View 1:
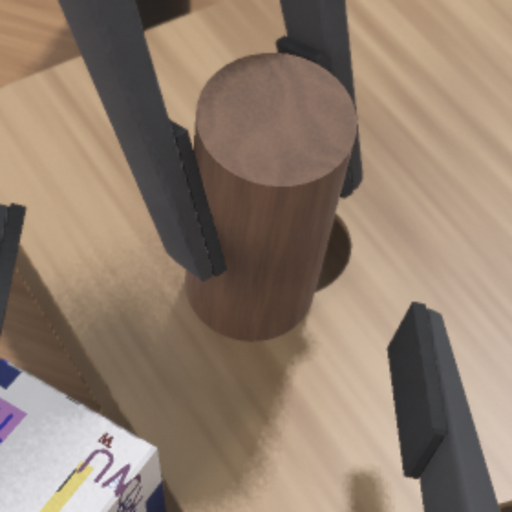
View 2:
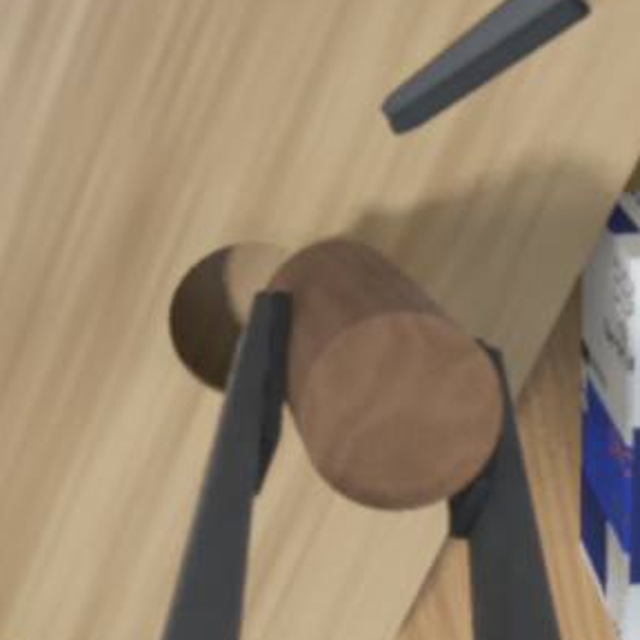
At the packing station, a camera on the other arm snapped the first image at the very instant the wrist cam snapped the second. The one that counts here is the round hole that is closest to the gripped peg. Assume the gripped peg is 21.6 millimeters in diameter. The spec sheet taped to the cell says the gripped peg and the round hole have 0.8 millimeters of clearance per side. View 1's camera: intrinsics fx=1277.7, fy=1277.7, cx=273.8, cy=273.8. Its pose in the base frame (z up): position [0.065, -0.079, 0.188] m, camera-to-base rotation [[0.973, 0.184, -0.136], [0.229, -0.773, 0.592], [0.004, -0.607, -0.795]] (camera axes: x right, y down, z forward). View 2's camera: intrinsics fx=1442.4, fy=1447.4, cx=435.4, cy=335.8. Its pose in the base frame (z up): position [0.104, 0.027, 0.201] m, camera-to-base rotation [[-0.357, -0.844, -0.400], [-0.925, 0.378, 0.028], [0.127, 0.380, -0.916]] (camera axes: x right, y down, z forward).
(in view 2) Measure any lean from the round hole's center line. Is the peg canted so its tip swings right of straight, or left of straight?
Left
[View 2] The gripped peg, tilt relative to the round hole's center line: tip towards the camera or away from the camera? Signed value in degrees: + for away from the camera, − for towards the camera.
+9
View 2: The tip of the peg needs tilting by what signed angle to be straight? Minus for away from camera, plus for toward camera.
+9°
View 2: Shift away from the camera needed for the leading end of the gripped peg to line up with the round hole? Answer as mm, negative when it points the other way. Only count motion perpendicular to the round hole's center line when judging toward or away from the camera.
+0.1
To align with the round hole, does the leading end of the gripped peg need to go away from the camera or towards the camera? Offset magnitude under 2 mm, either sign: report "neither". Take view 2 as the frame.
neither
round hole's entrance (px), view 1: [284, 244]
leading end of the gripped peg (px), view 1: [250, 282]
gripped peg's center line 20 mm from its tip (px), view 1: [260, 221]
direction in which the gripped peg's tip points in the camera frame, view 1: [-0.09, 0.47, 0.88]
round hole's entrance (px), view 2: [254, 322]
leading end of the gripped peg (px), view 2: [338, 318]
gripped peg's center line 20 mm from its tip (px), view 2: [361, 353]
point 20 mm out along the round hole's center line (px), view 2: [256, 383]
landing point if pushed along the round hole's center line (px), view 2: [337, 313]
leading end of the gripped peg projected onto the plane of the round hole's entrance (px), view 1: [250, 290]
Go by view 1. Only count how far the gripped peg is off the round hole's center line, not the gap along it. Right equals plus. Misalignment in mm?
-5.7 mm
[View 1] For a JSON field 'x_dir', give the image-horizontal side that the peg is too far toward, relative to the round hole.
left
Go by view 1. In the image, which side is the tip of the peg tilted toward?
Left
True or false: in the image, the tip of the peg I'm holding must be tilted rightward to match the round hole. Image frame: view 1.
True
